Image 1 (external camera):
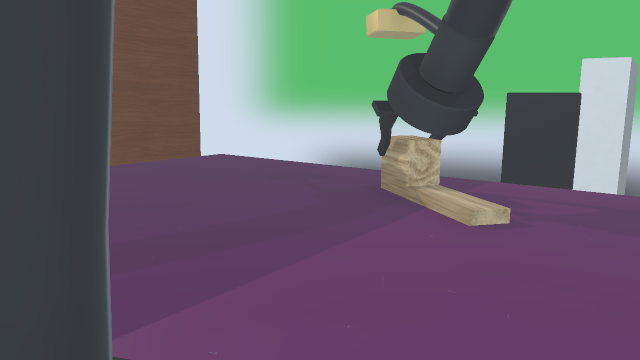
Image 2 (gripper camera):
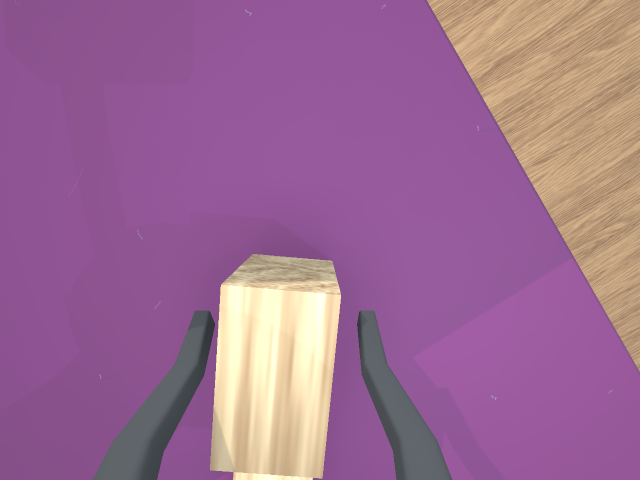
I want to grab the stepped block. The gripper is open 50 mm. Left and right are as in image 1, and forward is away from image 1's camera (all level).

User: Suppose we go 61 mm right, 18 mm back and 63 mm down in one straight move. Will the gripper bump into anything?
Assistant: Yes
